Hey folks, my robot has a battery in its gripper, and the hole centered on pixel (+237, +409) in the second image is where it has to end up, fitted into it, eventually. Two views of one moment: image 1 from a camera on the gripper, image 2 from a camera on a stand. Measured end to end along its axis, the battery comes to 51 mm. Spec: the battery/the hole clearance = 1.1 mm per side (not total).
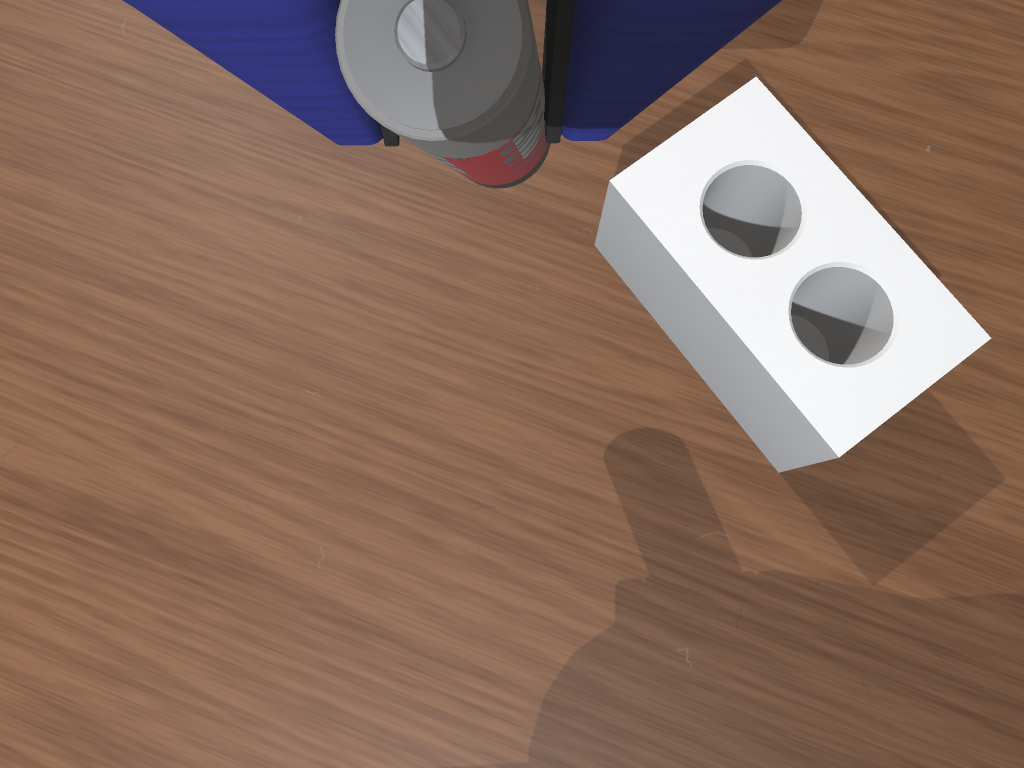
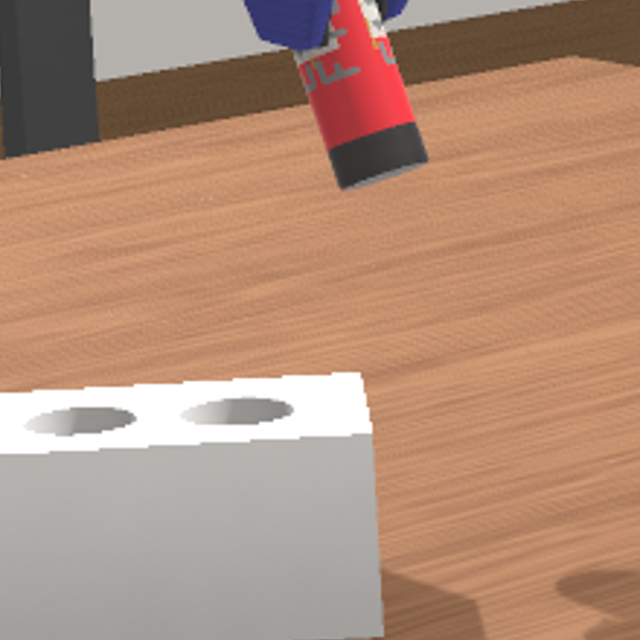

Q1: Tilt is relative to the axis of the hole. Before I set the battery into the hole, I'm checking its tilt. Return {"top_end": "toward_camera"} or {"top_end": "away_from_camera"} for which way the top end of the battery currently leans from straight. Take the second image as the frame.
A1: {"top_end": "away_from_camera"}
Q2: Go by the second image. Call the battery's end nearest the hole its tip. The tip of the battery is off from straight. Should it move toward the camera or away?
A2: away
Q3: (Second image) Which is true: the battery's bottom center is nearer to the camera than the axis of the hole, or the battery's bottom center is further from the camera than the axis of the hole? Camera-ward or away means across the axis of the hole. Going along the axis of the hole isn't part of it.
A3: further
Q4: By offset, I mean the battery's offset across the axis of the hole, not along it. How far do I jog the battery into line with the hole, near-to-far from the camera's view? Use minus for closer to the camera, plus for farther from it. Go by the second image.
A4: -33.9 mm
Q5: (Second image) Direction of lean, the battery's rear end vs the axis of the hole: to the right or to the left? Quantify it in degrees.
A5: left, 15.2°
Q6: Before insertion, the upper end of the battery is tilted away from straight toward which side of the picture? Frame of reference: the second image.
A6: Left
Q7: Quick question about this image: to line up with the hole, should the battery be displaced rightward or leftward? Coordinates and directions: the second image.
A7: It should be displaced leftward.
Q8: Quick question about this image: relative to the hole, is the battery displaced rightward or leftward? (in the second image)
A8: It's displaced rightward.
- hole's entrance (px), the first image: (753, 209)
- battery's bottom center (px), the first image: (498, 134)
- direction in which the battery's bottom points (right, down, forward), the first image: [0.08, -0.18, 0.98]
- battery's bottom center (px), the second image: (385, 177)
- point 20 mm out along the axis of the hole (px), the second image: (228, 272)
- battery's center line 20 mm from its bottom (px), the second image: (342, 52)
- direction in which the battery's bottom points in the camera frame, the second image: [0.31, 0.94, -0.12]
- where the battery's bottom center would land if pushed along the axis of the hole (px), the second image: (394, 340)
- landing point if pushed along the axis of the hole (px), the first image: (504, 212)
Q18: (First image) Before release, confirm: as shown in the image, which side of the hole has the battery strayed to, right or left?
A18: Left
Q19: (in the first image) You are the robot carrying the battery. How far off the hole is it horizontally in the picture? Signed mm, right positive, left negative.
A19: -39.3 mm
